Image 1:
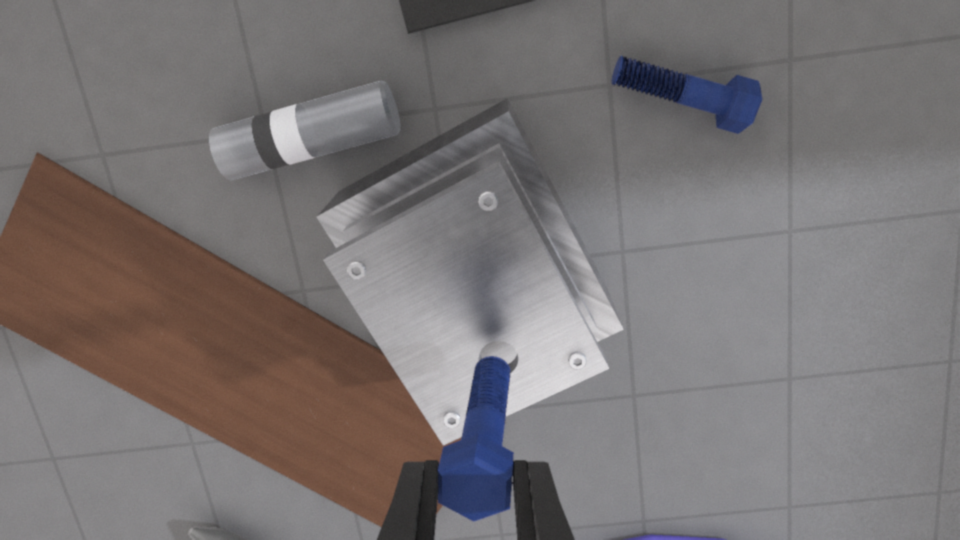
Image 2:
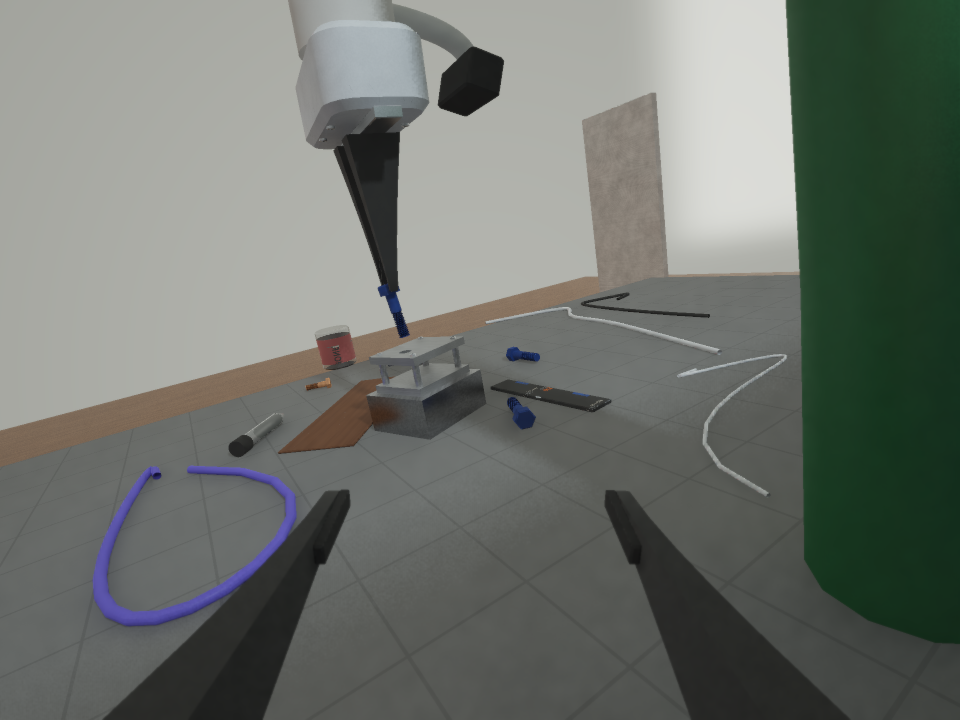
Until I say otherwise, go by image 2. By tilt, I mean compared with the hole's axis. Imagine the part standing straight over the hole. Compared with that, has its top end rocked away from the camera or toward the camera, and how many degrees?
Away from the camera, 2.9 degrees.
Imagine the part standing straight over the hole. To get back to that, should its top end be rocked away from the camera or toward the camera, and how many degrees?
Toward the camera, 2.9 degrees.
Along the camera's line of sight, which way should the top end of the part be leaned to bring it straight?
Toward the camera
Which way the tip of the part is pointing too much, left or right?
It points too much to the right.
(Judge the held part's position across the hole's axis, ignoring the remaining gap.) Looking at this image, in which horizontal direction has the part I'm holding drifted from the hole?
To the right.
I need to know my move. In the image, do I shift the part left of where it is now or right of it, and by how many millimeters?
Left of it, 2.0 mm
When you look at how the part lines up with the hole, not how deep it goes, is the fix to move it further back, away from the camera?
No
